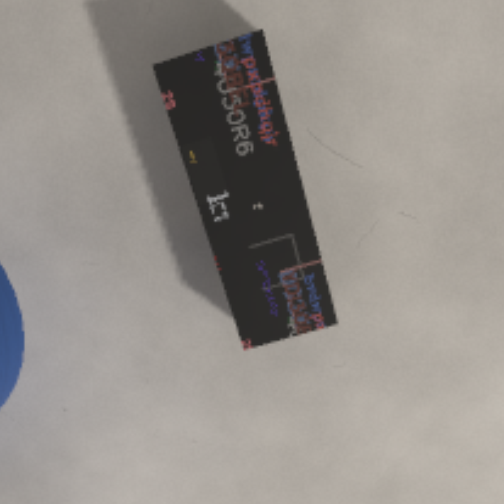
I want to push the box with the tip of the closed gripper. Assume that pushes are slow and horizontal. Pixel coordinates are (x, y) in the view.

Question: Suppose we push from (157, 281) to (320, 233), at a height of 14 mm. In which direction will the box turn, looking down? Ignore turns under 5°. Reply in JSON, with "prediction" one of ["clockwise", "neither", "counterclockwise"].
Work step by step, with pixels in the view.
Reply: In the view, it goes mostly right.
The center of mass is at (253, 199).
The push's line passes below the center of mass.
Pushing right, below the center of mass, turns it counterclockwise.
Answer: {"prediction": "counterclockwise"}
